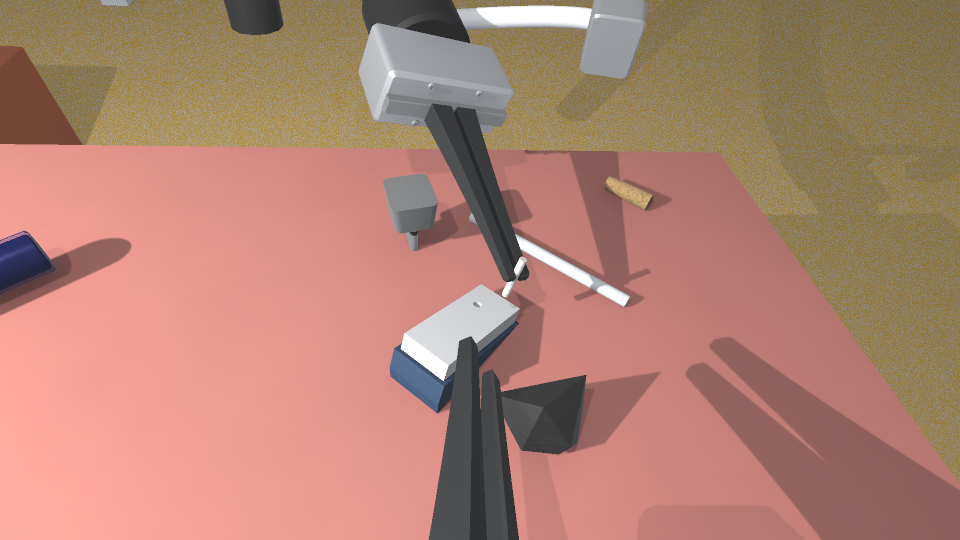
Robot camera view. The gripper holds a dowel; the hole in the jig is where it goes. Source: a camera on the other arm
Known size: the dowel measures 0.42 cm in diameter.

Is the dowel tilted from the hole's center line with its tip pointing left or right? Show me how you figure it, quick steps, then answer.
Tip at (505, 294)
20 mm back along its center line: (518, 268)
If it were straight, that would be at (516, 265)
The difference has a component of 3.2 px right
At about 1.88 px/mm, that's 3.2 / 1.88 = 1.7 mm
Its rear end leans asin(1.7 / 20) = 5° that way, so its tip points left
Answer: Left

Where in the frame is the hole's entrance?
(477, 304)

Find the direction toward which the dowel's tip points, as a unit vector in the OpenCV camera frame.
[-0.33, 0.73, 0.61]

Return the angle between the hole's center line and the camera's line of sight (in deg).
54°

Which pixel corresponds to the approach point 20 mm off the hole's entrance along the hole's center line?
(486, 277)

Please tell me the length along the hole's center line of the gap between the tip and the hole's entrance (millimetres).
15.3 mm

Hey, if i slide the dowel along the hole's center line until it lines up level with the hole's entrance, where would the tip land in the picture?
(497, 315)

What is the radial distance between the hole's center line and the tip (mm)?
13.5 mm

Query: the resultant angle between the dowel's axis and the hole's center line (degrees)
7°
